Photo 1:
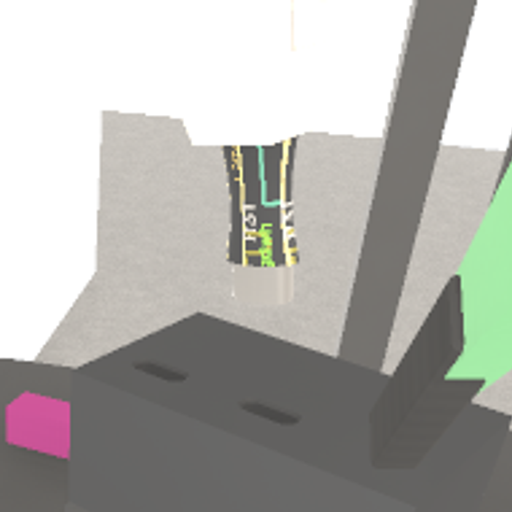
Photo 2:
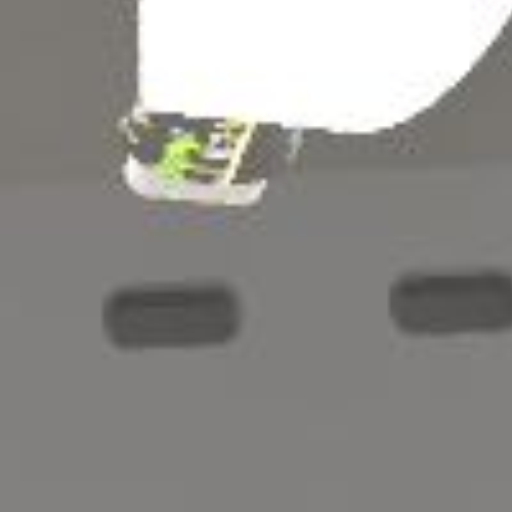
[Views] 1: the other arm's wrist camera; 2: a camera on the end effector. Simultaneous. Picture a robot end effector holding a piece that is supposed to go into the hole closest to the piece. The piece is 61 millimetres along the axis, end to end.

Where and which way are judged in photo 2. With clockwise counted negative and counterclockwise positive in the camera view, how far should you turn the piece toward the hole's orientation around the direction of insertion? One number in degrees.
+4°

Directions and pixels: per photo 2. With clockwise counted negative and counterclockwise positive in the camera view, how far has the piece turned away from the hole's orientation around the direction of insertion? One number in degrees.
-4°

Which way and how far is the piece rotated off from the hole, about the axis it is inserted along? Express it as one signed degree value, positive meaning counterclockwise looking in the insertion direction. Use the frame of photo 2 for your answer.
-4°

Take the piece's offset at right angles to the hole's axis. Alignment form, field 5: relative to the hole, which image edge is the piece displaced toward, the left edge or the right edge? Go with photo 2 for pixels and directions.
Right edge

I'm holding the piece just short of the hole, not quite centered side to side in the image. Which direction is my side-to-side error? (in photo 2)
Rightward.

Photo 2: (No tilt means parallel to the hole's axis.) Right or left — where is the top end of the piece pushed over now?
It is pushed over to the right.

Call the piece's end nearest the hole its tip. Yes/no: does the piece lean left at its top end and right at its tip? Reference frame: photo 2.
no

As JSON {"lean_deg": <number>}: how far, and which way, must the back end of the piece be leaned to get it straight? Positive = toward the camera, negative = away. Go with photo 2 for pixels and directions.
{"lean_deg": 3}

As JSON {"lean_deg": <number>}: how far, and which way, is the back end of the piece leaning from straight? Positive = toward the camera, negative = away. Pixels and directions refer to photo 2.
{"lean_deg": -3}

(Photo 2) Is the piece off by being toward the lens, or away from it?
Away from the lens, 4.9 mm.
